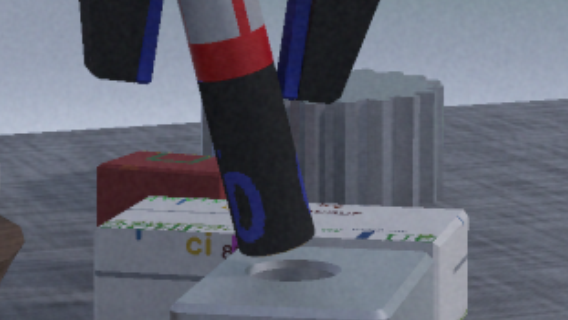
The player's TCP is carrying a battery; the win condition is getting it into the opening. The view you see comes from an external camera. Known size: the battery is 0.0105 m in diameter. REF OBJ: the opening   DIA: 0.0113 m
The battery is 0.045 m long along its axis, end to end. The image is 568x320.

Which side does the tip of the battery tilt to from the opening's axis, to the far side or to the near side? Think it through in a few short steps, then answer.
If it were straight, the battery would be seen about 78° from end-on
It's seen about 73° from end-on
Its rear end leans 78 - 73 = 5° to the near side, so its tip points to the far side
=> Far side

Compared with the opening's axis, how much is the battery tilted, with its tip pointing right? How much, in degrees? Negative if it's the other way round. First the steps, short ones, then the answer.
Tip at (278, 243)
30 mm back along its center line: (225, 31)
If it were straight, that would be at (278, 22)
The difference has a component of 52.6 px left
At about 7.57 px/mm, that's 52.6 / 7.57 = 6.9 mm
Its rear end leans asin(6.9 / 30) = 13° that way, so its tip points right
=> 13

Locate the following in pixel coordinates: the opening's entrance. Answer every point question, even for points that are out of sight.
(293, 270)

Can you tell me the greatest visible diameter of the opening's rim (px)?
83 px

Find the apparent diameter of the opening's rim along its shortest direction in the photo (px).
18 px

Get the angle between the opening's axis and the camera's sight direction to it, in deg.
77°

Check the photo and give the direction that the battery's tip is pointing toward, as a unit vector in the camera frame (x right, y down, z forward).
[0.21, 0.96, 0.20]

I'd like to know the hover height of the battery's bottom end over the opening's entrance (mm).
3.3 mm

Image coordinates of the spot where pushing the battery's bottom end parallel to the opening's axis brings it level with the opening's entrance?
(278, 267)

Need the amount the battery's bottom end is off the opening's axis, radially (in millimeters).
2.6 mm
